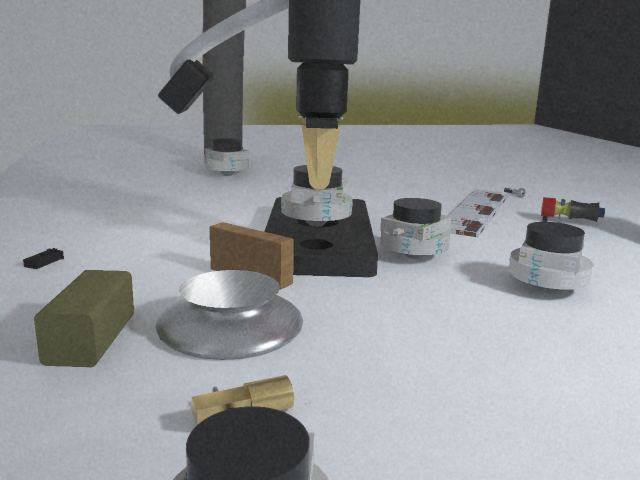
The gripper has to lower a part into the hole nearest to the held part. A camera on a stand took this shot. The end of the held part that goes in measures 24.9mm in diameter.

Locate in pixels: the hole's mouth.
(316,243)
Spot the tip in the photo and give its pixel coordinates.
(316,225)
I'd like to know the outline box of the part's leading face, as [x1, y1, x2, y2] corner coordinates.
[309, 223, 322, 226]
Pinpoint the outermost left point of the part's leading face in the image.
(309,224)
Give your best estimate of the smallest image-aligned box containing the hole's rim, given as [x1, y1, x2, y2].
[299, 238, 333, 249]
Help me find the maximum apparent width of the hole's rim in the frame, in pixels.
34
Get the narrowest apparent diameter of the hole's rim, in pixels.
10
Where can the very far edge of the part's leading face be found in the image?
(316,223)
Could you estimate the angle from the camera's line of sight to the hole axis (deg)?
72
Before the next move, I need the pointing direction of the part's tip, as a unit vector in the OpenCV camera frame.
[-0.03, 0.96, 0.29]
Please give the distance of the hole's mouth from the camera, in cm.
49.3 cm
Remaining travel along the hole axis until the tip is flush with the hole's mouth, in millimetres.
11 mm
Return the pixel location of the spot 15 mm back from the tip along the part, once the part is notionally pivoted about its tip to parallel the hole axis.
(316,207)
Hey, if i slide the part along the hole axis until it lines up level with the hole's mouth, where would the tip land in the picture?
(315,238)
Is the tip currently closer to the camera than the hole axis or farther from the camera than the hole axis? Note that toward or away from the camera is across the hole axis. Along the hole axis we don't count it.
farther
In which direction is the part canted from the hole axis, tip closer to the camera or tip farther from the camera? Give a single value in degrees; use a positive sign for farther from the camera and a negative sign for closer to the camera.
-1
